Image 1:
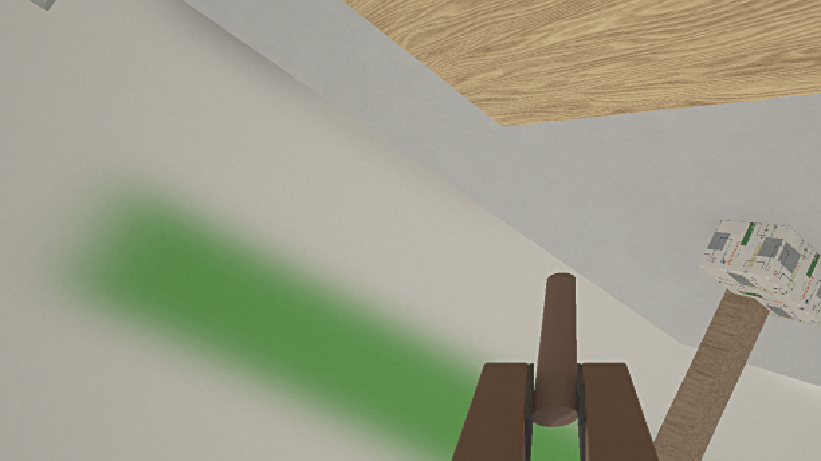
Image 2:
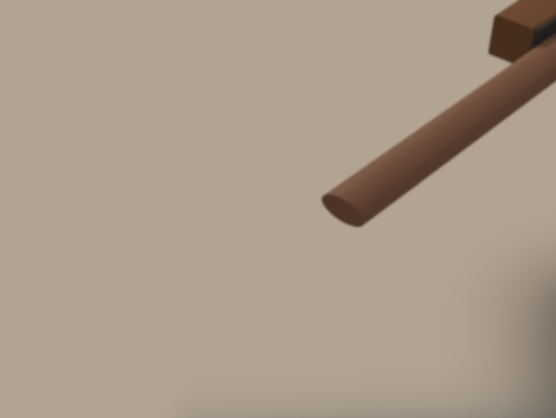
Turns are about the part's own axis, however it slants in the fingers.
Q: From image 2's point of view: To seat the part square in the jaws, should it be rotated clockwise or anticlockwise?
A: anticlockwise
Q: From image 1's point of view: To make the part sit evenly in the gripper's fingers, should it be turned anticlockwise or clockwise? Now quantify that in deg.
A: 5° clockwise
